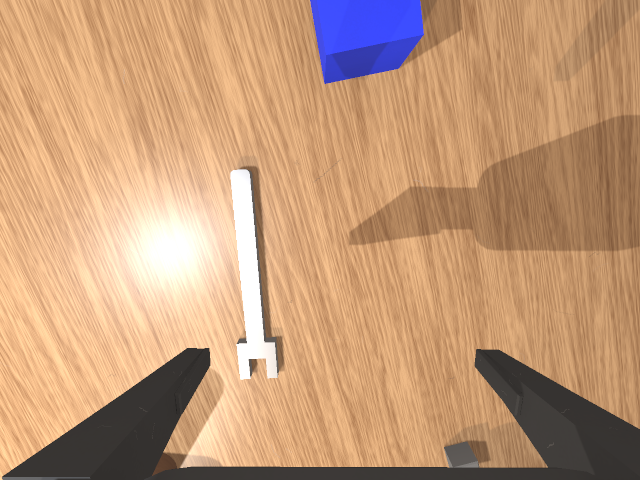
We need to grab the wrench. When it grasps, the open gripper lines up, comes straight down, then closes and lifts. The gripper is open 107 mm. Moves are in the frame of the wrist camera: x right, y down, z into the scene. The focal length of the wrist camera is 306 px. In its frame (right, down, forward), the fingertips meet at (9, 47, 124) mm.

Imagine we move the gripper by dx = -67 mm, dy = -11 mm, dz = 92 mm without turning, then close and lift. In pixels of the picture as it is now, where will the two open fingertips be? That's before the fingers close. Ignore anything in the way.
(162, 291) and (314, 291)

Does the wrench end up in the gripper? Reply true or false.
false

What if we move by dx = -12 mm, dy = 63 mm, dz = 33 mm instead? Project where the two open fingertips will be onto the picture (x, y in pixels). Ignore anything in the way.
(209, 455) and (418, 455)

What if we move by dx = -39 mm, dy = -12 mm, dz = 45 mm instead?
(168, 303) and (362, 304)

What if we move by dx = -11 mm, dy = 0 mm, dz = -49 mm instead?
(94, 432) and (533, 434)

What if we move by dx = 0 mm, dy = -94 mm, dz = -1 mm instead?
(209, 121) and (476, 123)

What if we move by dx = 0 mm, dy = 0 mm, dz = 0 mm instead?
(210, 355) and (474, 356)

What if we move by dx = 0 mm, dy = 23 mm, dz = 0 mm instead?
(210, 413) and (474, 414)

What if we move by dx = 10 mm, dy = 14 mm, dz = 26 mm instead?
(249, 363) and (467, 364)
